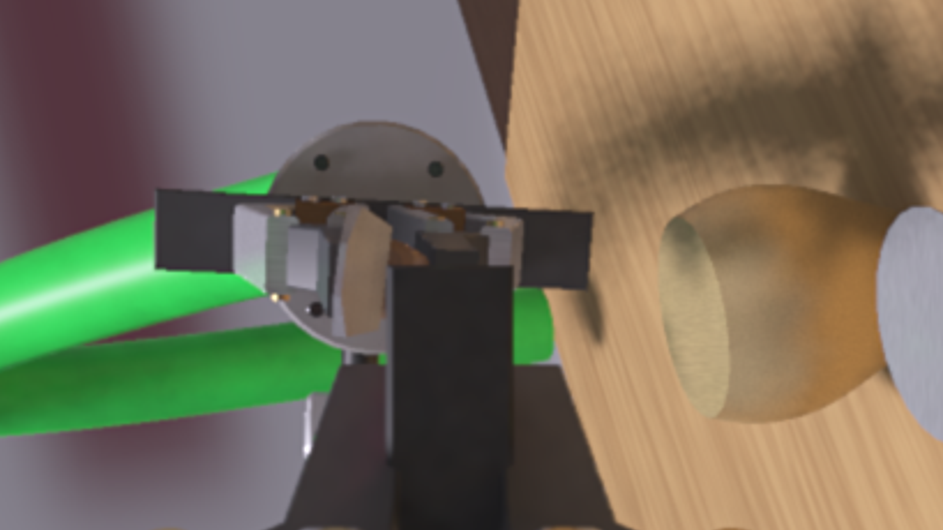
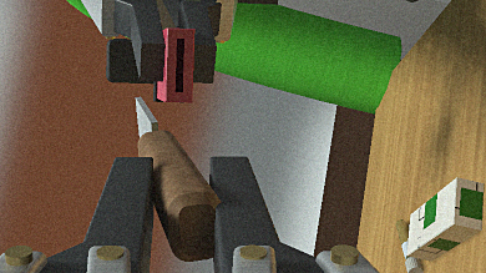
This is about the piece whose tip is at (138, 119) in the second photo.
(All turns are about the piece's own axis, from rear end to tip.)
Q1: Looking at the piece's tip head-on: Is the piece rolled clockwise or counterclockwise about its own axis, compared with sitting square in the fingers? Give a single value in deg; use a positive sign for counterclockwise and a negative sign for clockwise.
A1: -5
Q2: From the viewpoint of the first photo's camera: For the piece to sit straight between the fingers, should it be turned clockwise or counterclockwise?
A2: Counterclockwise
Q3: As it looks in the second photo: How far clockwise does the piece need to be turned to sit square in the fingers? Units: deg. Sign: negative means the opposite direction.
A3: 5
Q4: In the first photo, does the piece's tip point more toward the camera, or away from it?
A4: Toward
